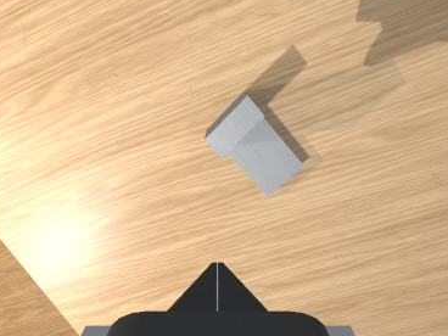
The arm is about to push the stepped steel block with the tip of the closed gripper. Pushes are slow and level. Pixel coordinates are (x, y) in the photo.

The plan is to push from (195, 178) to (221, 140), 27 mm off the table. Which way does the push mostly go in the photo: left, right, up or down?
up

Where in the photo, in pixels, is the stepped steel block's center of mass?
(245, 137)

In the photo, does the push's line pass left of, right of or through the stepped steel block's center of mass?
Left of it

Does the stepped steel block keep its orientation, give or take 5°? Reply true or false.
false
